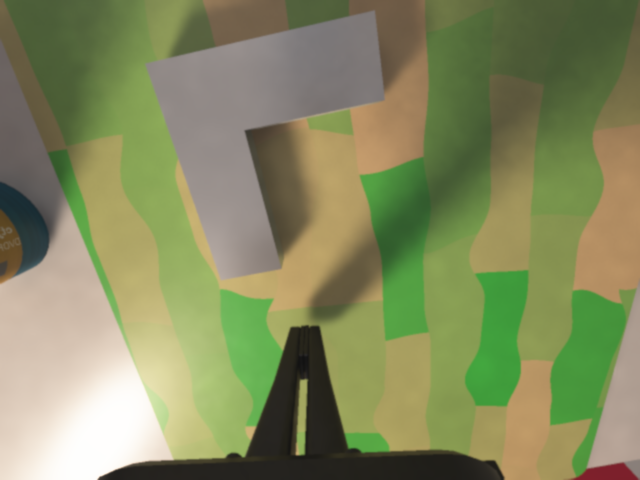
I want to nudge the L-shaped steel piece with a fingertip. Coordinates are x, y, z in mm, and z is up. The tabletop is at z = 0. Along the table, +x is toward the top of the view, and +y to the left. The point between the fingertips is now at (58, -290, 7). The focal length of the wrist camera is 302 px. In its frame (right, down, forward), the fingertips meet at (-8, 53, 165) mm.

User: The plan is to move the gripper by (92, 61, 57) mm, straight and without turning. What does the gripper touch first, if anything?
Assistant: Nothing

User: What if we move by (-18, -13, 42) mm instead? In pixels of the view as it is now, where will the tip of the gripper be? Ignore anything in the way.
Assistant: (333, 431)

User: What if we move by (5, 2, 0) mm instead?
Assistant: (302, 328)

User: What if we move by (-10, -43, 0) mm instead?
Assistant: (383, 350)
